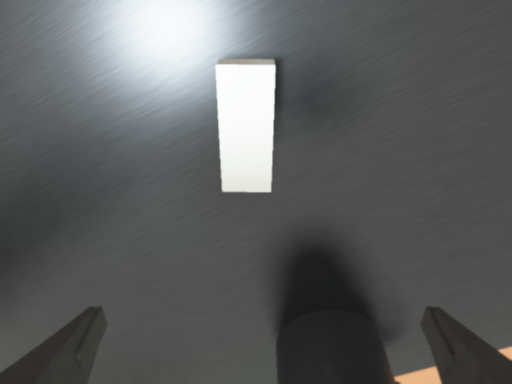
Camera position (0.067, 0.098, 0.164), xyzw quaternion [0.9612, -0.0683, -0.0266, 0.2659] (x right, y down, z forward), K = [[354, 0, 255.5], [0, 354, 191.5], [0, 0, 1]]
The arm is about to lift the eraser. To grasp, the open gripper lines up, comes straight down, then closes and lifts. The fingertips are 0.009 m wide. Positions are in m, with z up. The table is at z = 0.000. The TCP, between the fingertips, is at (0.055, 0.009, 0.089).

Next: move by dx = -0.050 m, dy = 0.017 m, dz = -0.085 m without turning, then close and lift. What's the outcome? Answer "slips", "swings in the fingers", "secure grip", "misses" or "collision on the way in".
collision on the way in

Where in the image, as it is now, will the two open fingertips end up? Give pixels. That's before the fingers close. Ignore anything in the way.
(62, 164) and (257, 163)
